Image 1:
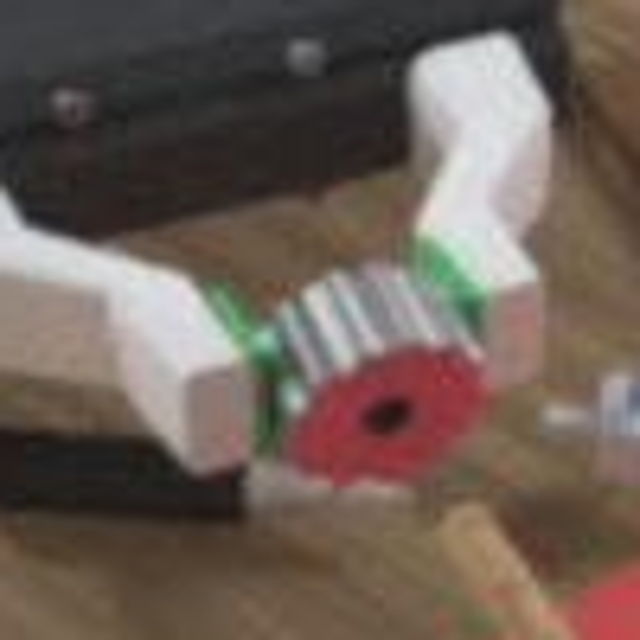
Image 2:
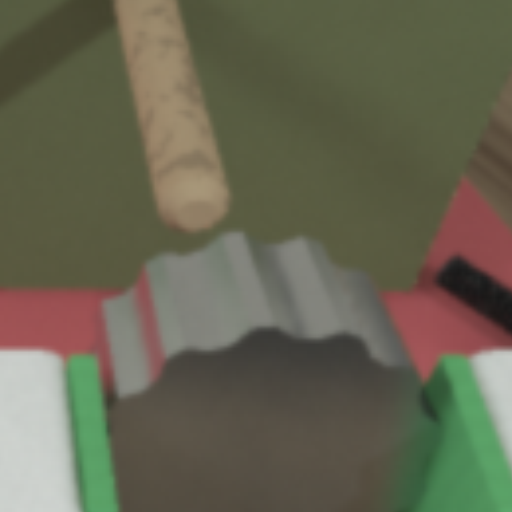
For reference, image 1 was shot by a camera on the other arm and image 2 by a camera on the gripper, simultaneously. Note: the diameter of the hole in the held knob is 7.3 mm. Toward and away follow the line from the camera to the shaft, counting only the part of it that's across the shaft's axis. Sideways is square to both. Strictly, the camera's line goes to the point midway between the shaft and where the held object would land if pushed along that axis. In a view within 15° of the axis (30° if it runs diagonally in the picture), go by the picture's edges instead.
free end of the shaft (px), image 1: (457, 519)
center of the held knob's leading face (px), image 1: (388, 416)
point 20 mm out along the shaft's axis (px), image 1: (388, 417)
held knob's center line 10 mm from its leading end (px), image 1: (359, 357)
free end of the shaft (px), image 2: (196, 215)
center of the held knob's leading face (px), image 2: (231, 365)
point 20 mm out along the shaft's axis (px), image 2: (232, 363)
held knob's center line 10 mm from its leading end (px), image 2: (253, 439)
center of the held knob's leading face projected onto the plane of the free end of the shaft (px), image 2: (195, 215)
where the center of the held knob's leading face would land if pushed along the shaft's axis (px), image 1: (458, 519)
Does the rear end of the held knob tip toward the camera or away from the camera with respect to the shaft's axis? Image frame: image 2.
toward
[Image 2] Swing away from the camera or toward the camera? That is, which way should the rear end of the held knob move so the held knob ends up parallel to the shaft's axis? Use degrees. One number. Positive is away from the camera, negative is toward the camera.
+10
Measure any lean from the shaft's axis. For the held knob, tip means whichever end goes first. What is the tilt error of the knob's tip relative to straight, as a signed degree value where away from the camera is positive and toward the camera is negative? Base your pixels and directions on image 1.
+8°
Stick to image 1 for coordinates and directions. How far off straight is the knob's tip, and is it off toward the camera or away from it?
8°, away from the camera
